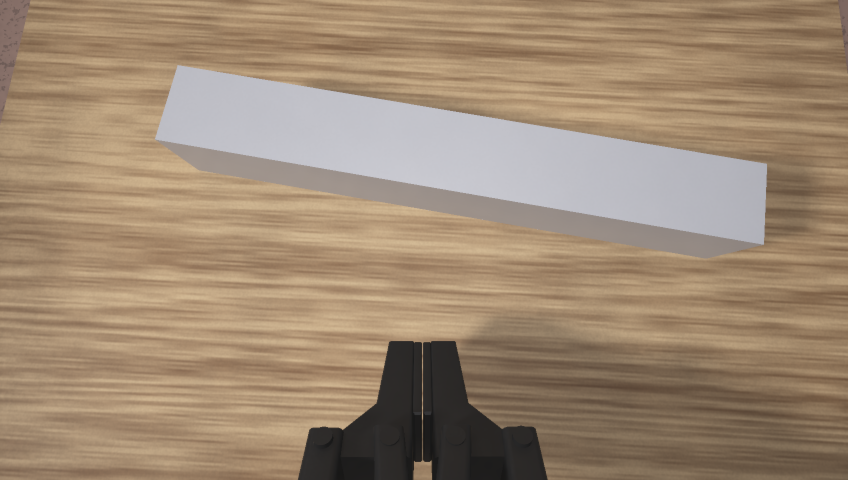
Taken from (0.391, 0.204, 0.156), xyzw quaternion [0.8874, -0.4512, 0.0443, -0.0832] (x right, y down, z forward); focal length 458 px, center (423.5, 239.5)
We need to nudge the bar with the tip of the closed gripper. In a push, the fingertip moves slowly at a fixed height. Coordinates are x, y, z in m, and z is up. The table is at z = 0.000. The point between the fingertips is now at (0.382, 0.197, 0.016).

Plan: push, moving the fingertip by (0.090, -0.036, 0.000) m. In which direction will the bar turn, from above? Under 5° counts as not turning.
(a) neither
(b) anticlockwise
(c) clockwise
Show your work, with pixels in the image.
The push goes from (422, 366) to (680, 200).
In the image, it goes mostly right.
The center of mass is at (456, 167).
The push's line passes below the center of mass.
Pushing right, below the center of mass, turns it counterclockwise.
Answer: b

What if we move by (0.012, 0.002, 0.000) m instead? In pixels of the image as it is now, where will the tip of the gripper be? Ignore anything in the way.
(440, 330)
